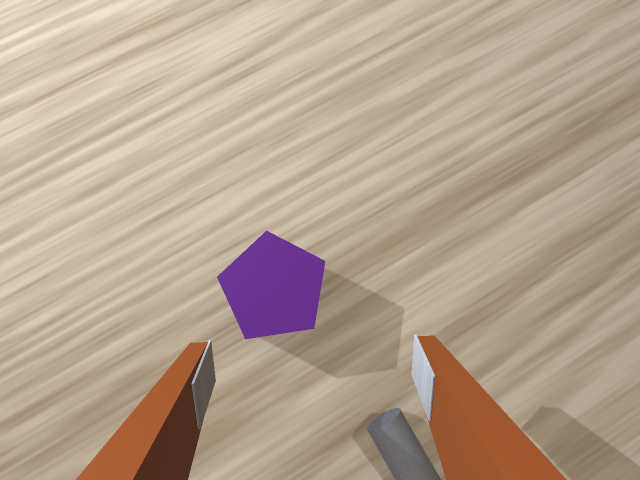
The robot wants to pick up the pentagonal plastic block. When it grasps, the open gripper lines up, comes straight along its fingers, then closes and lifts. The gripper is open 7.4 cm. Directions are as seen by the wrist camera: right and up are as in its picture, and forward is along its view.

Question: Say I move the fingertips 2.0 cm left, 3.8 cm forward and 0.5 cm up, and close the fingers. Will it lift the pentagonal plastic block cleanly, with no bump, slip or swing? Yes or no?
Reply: Yes

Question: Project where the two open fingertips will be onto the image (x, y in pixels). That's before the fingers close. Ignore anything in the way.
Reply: (190, 325) and (351, 321)
